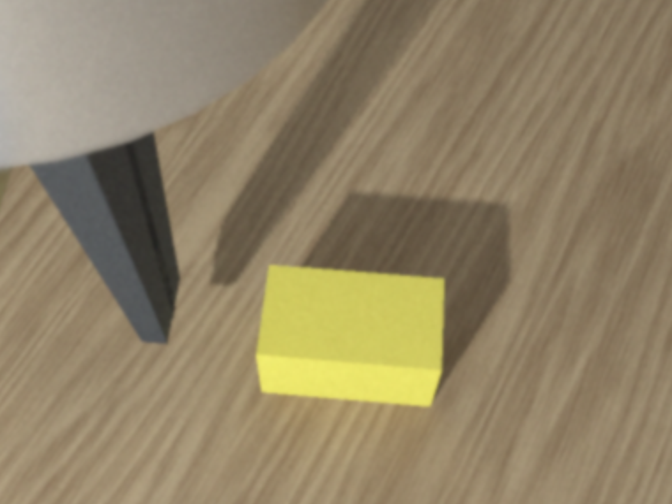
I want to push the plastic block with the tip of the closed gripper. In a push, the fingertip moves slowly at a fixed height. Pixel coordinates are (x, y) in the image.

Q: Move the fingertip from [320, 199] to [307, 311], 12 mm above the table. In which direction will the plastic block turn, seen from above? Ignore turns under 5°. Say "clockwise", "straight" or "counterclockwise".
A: counterclockwise
